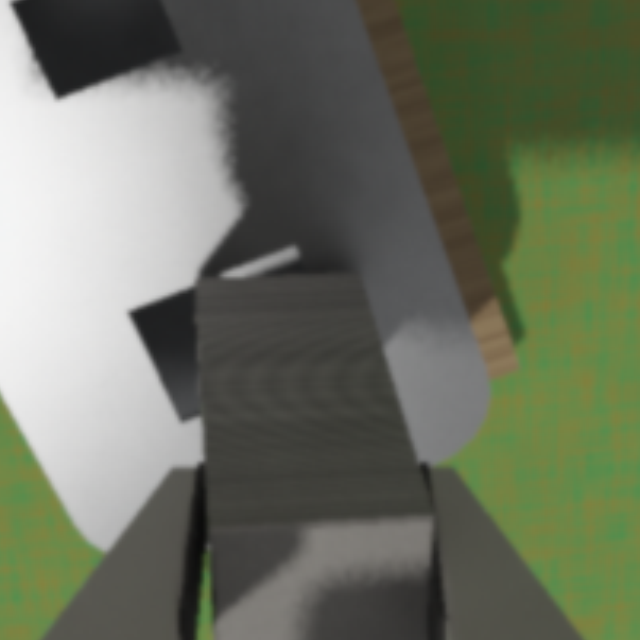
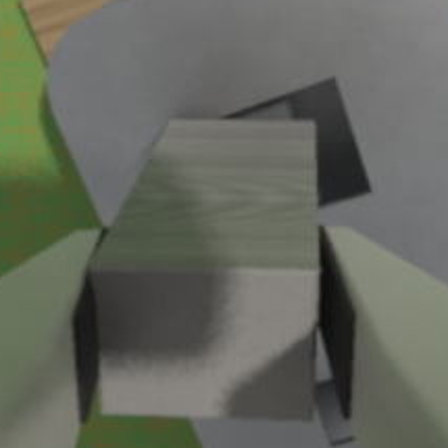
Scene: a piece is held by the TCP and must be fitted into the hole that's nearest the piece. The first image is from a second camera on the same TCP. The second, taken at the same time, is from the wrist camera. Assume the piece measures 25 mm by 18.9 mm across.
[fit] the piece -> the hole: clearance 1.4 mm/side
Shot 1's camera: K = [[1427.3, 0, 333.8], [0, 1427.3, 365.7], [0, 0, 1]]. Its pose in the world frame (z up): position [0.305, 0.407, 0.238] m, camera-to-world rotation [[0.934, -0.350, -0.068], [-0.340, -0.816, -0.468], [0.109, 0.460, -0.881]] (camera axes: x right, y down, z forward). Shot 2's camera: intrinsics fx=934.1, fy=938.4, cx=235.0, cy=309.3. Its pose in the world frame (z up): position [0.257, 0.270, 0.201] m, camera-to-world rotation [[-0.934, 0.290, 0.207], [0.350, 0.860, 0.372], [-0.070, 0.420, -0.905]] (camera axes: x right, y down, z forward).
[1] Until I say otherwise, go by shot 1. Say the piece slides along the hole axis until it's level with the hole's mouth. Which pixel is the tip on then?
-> (277, 325)

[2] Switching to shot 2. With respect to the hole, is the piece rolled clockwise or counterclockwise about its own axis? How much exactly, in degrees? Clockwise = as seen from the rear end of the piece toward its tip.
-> 20.3° clockwise

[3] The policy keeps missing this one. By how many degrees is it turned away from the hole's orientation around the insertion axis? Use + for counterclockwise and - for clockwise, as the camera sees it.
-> -20.3°

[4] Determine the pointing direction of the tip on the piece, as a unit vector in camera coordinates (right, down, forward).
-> [0.07, -0.42, 0.90]

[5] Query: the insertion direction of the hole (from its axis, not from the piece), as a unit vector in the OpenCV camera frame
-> [0.07, -0.42, 0.90]

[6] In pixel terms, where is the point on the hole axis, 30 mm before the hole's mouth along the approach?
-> (273, 217)

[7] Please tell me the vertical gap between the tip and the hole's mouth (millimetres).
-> 1

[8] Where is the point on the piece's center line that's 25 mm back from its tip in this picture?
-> (232, 219)

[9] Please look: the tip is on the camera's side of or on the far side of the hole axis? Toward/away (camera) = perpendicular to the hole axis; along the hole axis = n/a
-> Far side

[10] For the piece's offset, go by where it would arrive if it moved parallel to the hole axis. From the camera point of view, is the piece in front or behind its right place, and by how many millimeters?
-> Behind, 3 mm

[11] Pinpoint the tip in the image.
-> (242, 172)

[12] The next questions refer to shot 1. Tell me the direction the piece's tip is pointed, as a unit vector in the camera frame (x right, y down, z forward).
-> [-0.11, -0.46, 0.88]

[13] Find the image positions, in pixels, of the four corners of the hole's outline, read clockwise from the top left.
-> (125, 310), (295, 246), (343, 363), (180, 424)

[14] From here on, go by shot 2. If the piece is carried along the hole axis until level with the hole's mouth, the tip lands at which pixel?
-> (243, 170)

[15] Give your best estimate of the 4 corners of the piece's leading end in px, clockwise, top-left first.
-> (174, 121), (311, 123), (308, 221), (177, 218)

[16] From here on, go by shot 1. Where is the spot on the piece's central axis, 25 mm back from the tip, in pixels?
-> (291, 408)

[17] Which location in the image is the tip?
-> (278, 329)

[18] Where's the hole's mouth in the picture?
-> (236, 337)

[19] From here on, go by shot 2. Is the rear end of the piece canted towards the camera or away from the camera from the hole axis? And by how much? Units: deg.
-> 0.0°

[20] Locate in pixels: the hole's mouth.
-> (279, 161)

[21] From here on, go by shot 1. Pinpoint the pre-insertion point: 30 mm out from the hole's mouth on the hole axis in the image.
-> (247, 434)
